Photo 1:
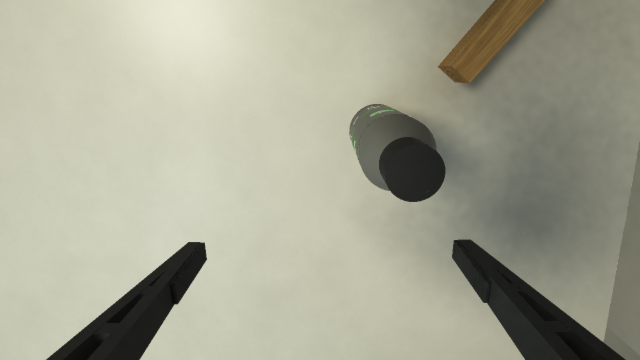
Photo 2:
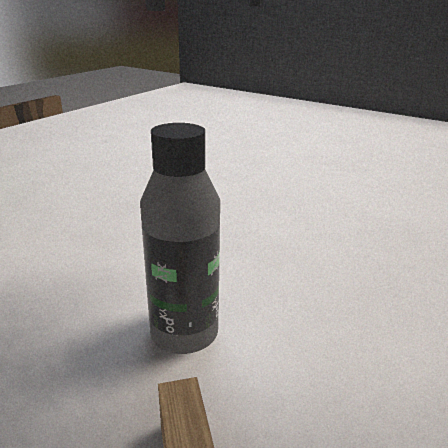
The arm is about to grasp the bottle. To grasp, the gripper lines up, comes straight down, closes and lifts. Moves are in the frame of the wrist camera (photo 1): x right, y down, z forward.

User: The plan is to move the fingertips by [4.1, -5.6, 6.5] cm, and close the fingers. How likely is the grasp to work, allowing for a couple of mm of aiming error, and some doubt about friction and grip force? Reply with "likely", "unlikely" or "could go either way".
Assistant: unlikely
